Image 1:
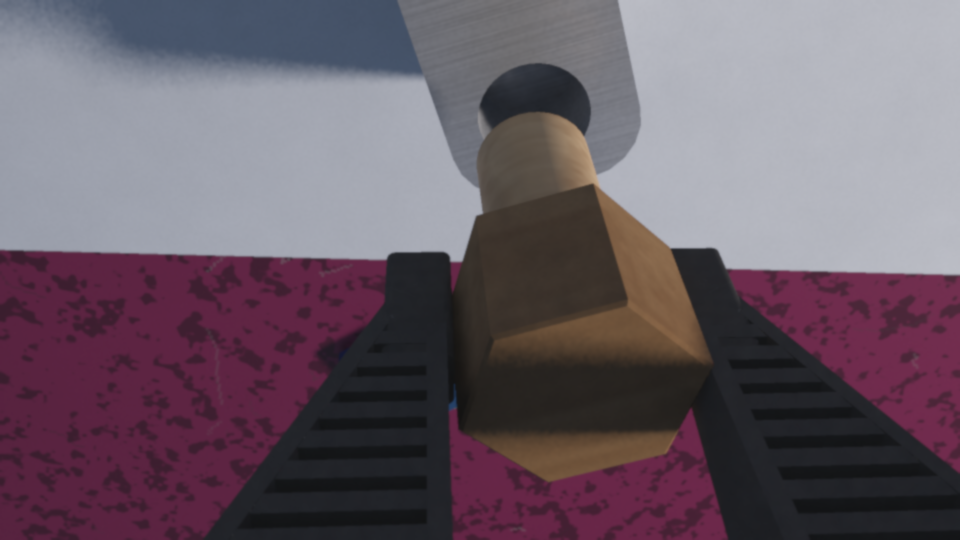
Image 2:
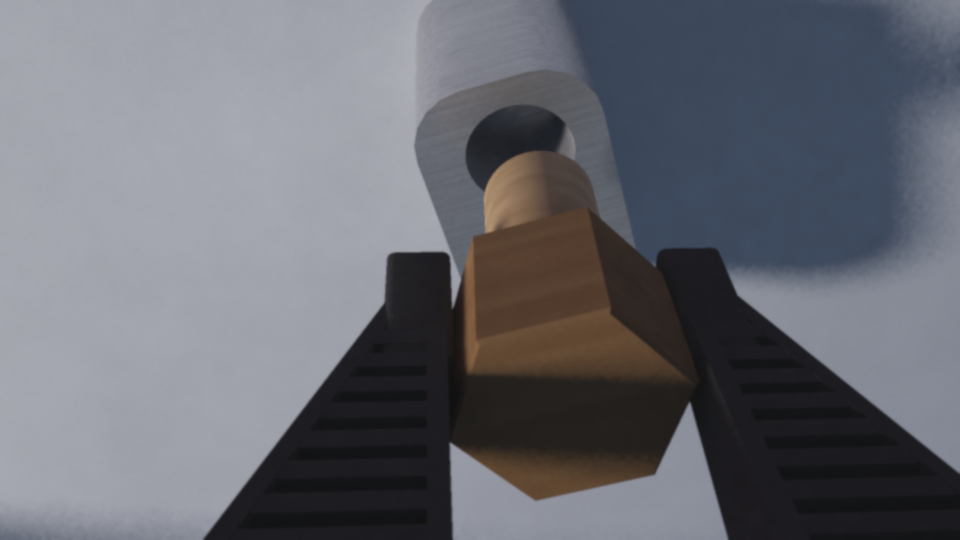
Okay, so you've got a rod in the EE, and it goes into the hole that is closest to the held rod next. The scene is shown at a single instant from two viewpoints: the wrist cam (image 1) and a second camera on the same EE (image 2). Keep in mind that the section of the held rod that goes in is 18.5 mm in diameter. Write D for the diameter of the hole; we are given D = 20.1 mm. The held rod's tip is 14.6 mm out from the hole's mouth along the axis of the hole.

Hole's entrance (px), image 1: (534, 116)
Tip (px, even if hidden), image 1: (531, 156)
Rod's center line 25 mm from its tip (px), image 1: (551, 248)
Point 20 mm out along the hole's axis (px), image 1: (546, 172)
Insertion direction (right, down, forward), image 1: [-0.05, -0.59, 0.81]
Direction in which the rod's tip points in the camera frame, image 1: [-0.07, -0.62, 0.78]
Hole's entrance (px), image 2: (520, 154)
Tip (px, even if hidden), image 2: (538, 196)
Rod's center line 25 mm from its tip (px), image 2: (550, 277)
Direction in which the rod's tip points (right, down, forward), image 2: [-0.02, -0.54, 0.84]
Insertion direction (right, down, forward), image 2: [-0.05, -0.59, 0.81]
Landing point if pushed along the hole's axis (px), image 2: (530, 154)
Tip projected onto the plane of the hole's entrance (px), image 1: (524, 116)
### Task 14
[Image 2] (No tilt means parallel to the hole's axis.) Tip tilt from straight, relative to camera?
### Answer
3° away from the camera.
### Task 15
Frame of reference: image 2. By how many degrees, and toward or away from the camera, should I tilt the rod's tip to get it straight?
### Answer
3 degrees, toward the camera.
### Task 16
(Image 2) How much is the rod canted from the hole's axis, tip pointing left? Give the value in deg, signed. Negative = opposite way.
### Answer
-1
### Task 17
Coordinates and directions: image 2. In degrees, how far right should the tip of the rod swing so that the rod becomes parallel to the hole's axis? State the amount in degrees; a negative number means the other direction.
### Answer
-1
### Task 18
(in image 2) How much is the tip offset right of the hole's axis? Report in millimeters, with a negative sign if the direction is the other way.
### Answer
2
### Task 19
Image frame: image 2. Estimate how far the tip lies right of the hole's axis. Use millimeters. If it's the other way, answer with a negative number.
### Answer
2
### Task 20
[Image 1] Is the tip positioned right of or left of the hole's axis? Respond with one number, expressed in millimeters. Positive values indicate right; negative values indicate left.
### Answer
-2
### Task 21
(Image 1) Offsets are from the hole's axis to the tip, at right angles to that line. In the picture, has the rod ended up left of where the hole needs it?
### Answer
Yes
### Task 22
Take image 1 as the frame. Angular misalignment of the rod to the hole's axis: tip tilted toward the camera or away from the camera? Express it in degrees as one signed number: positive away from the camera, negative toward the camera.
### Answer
-3
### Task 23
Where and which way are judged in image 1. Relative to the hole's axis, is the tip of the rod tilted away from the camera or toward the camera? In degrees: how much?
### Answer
3 degrees toward
